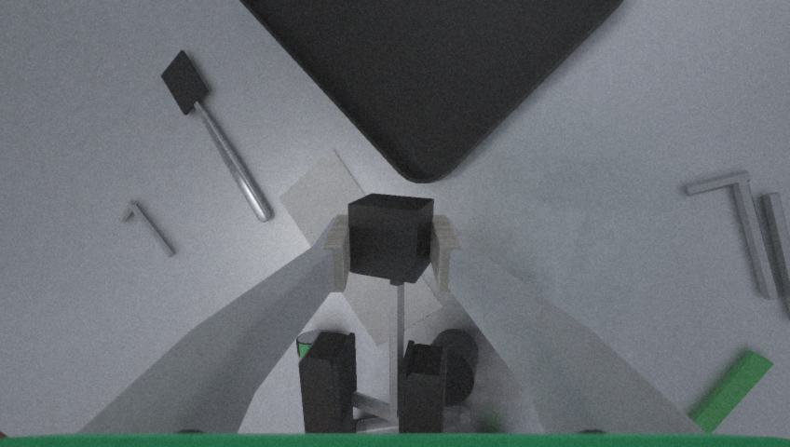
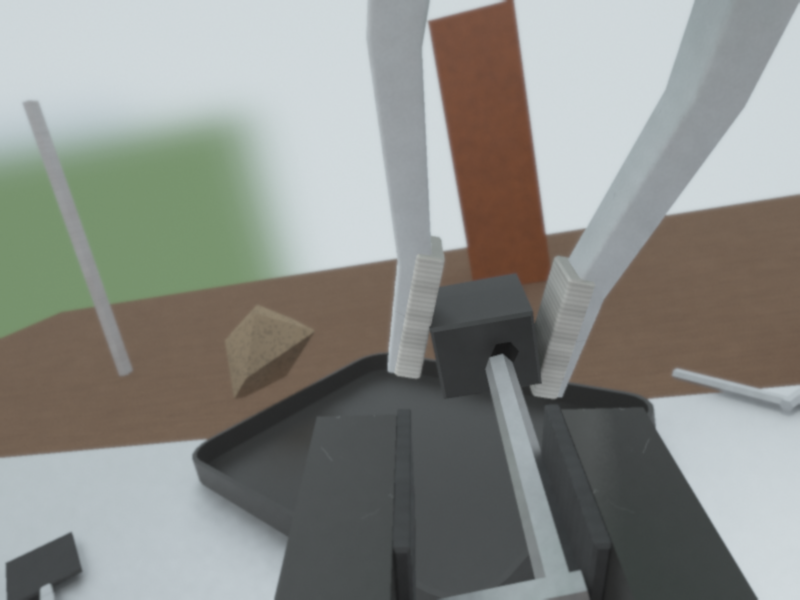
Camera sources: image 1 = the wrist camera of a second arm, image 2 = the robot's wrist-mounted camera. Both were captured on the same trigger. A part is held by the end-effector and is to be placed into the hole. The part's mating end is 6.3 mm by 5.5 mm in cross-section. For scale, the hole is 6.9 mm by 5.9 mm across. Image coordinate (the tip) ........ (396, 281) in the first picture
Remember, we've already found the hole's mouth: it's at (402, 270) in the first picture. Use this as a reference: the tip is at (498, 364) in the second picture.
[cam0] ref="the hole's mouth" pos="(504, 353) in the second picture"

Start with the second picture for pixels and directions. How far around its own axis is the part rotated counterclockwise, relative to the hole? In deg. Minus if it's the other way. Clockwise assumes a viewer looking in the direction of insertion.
6
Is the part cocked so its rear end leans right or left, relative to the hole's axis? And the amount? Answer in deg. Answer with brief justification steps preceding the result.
Tip at (498, 364)
50 mm back along its center line: (545, 532)
If it were straight, that would be at (541, 528)
The difference has a component of 2.6 px right
At about 6.57 px/mm, that's 2.6 / 6.57 = 0.4 mm
Its rear end leans asin(0.4 / 50) = 0° that way
Answer: 0 degrees
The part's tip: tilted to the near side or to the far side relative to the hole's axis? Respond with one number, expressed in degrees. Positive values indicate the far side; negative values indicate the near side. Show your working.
If it were straight, the part would be seen about 31° from end-on
It's seen about 32° from end-on
Its rear end leans 32 - 31 = 1° to the far side, so its tip points to the near side
Answer: -1
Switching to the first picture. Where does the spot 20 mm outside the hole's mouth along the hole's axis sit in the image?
(401, 319)
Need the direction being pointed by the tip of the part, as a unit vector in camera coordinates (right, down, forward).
[0.00, -0.95, -0.30]
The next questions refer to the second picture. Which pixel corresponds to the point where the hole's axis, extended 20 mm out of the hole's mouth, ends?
(518, 400)
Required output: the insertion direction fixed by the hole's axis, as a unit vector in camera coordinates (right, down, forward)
[0.02, -0.40, 0.92]
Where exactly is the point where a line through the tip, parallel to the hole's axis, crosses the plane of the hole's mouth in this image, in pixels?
(496, 355)
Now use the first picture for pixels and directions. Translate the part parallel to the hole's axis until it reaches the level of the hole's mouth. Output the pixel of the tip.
(396, 269)
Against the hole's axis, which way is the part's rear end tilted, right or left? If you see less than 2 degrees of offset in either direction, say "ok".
ok
